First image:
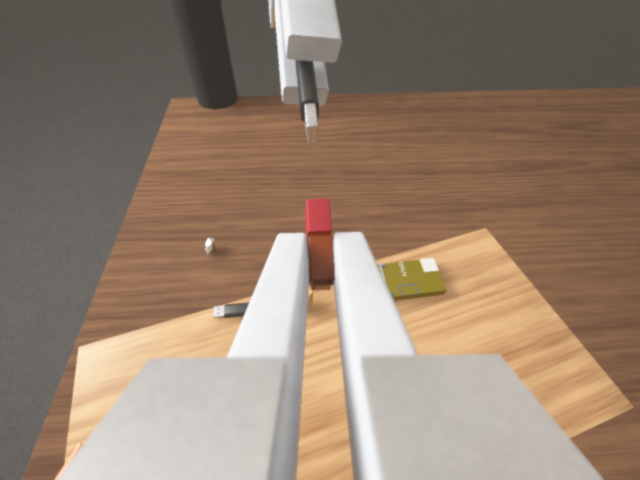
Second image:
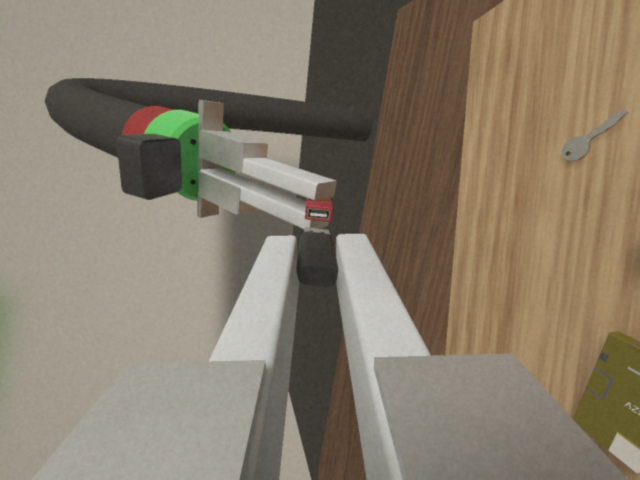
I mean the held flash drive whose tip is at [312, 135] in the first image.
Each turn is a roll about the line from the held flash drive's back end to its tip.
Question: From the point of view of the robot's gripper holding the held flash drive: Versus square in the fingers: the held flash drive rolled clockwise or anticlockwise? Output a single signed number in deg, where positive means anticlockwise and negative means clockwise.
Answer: -9
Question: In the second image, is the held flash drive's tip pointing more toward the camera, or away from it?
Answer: Away
